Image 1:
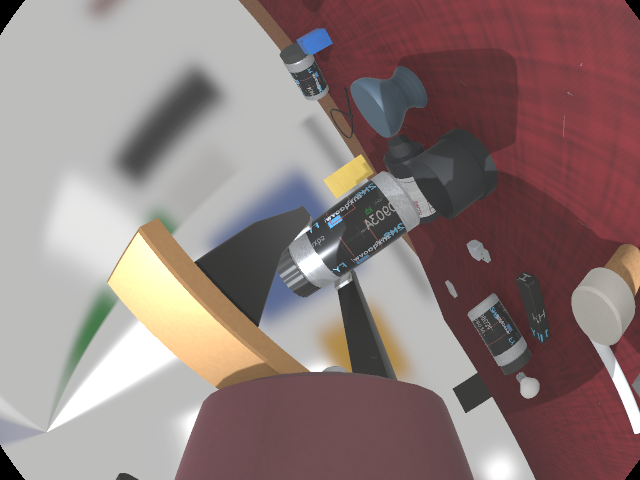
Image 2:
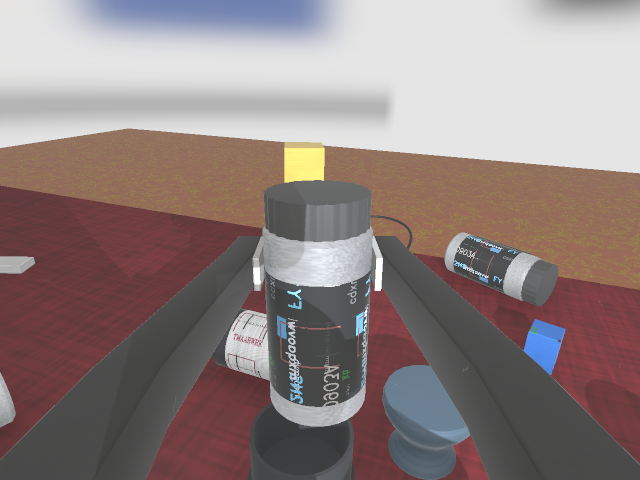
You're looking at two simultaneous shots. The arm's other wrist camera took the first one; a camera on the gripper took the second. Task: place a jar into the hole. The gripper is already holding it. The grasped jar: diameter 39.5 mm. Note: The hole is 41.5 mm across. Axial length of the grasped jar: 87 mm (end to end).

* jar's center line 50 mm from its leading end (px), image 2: x=317, y=287
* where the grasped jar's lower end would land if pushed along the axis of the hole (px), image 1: x=424, y=180
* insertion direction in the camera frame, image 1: [0.81, -0.56, -0.16]
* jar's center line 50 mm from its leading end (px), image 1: x=337, y=241
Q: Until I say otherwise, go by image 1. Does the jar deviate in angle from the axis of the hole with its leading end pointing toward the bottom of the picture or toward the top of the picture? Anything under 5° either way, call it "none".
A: none
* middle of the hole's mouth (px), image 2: x=302, y=431
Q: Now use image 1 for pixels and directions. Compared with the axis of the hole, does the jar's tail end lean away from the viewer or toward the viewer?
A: away
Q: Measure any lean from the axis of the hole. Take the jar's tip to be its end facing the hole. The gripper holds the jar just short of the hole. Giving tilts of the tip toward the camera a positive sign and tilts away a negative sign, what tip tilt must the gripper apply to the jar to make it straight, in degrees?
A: -3°
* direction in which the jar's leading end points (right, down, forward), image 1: [0.80, -0.56, -0.20]
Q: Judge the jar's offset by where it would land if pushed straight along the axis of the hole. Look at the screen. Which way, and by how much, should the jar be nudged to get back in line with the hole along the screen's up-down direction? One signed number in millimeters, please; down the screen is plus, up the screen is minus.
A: +7.0 mm
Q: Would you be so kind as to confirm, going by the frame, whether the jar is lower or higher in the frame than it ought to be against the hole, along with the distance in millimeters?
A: Higher, 7.0 mm
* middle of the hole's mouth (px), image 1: x=431, y=189
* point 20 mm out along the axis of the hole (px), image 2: x=302, y=395
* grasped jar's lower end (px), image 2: x=317, y=394
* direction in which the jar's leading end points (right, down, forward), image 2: [0.00, 0.94, 0.34]
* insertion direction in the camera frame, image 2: [-0.02, 0.92, 0.38]
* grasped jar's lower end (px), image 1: x=402, y=196
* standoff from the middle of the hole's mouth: 17.7 mm
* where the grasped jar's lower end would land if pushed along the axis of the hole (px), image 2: x=316, y=425
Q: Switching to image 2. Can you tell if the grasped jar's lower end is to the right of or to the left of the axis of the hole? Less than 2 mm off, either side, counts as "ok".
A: right
